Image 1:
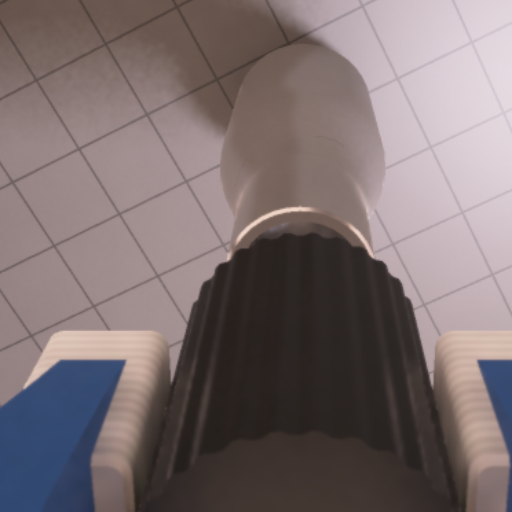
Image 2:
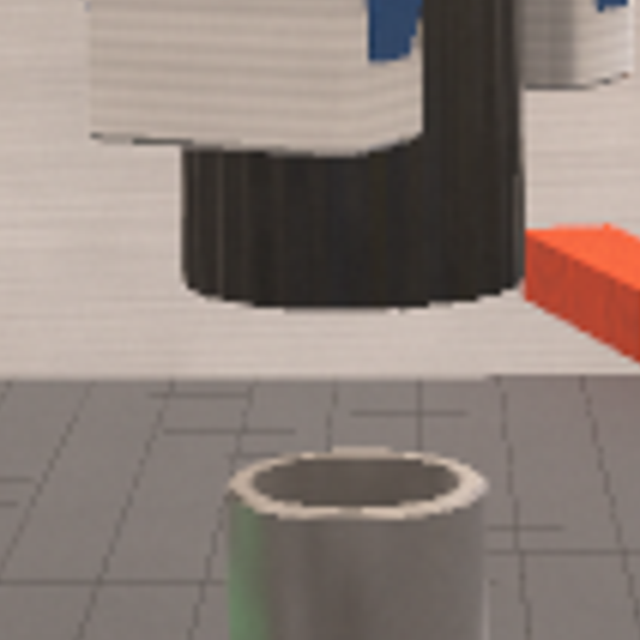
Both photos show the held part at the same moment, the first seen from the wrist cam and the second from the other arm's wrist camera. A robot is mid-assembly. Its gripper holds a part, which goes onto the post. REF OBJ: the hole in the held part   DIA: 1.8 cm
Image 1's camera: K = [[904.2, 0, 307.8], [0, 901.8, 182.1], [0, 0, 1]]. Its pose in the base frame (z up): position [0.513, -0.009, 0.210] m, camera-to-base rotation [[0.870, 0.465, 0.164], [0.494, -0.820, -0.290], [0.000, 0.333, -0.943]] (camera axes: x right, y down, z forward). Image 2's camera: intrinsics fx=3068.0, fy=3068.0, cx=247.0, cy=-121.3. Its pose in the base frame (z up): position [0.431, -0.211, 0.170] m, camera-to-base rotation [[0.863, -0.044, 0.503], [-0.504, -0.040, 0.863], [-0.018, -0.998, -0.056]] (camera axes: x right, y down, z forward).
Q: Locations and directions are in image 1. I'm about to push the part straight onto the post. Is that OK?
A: Yes. It's lined up and straight, so slide it straight on.
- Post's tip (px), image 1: (300, 279)
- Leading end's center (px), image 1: (302, 337)
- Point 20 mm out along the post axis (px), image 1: (299, 377)
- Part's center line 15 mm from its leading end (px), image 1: (301, 430)
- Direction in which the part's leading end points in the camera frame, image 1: [0.00, -0.33, 0.94]
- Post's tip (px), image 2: (355, 480)
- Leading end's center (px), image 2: (354, 277)
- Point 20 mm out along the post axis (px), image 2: (350, 170)
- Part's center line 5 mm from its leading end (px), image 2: (352, 200)
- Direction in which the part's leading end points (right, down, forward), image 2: [0.02, 1.00, 0.06]
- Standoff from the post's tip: 13.1 mm
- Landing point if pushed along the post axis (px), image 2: (357, 479)
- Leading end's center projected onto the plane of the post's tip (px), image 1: (303, 278)
